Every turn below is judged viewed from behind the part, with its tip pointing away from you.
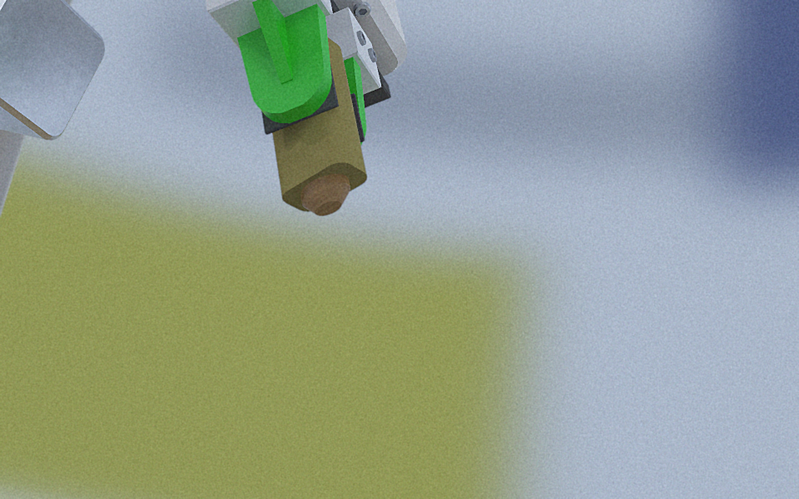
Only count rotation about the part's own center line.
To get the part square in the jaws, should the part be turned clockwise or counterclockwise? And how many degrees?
15° counterclockwise
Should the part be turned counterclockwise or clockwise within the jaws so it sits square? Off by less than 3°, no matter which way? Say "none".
counterclockwise
